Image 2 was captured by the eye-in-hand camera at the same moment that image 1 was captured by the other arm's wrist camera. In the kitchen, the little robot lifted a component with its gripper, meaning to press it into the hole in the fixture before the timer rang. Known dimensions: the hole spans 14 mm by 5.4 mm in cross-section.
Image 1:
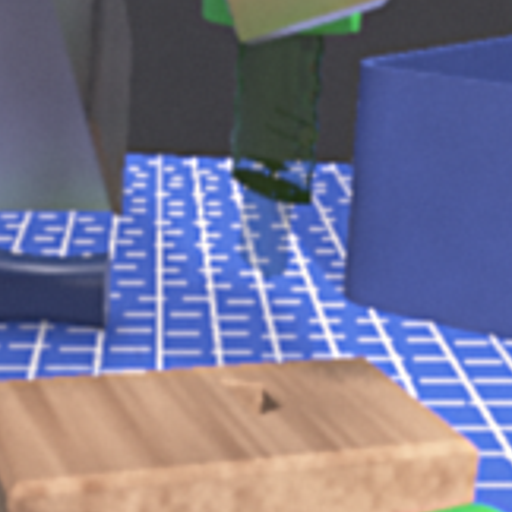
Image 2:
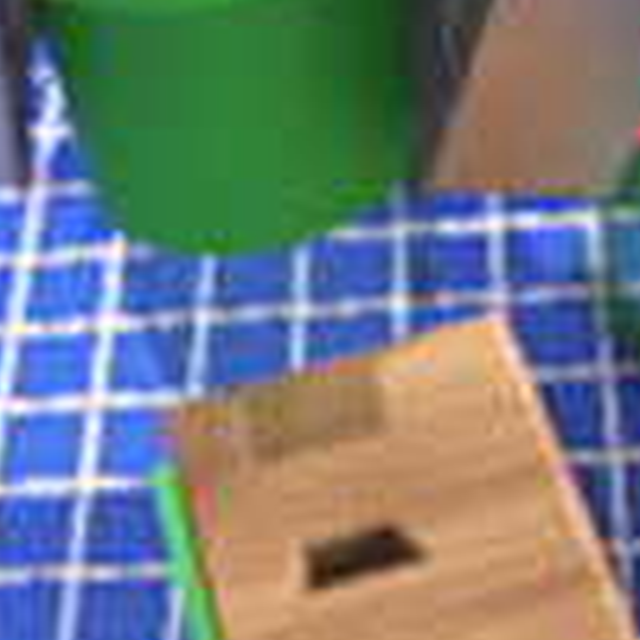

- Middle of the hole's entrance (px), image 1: (255, 395)
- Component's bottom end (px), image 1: (264, 267)
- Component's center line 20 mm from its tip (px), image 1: (273, 129)
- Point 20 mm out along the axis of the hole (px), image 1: (263, 267)
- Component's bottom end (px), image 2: (319, 432)
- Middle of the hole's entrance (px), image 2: (349, 554)
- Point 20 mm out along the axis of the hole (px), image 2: (322, 432)
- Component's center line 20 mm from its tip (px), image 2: (286, 282)
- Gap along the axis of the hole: 19.8 mm
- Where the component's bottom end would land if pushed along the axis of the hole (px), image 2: (346, 553)
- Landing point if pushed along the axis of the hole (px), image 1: (256, 395)
